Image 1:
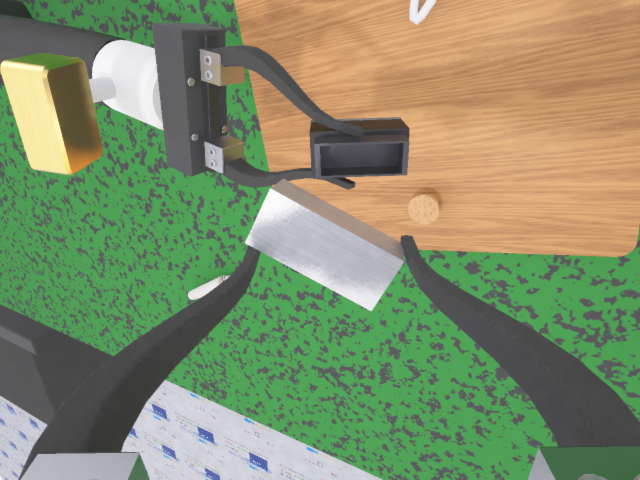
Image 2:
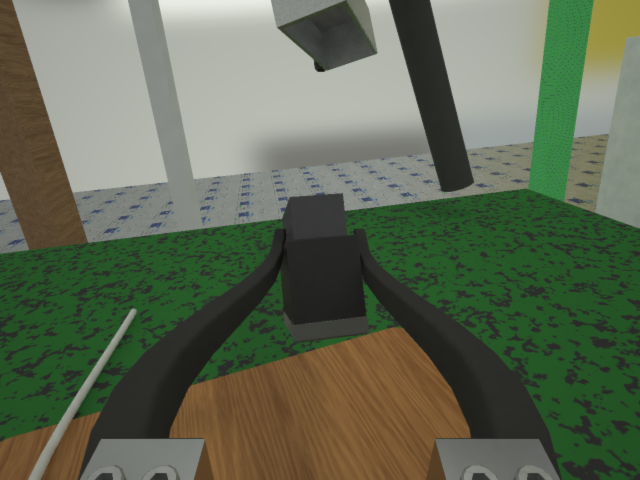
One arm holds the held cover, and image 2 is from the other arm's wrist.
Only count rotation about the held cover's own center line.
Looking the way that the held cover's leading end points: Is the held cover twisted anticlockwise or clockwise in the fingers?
clockwise
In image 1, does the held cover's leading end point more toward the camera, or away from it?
away
